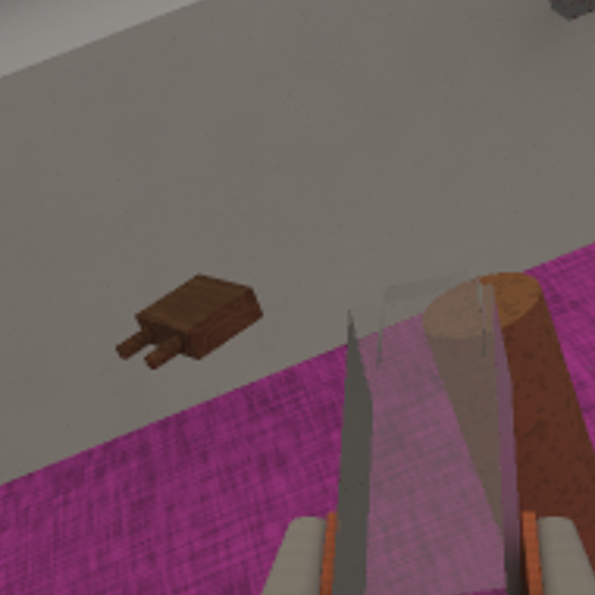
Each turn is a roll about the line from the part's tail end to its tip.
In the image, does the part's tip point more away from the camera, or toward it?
away
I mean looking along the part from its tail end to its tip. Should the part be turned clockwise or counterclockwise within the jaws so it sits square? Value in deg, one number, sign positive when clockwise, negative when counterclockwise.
11.2
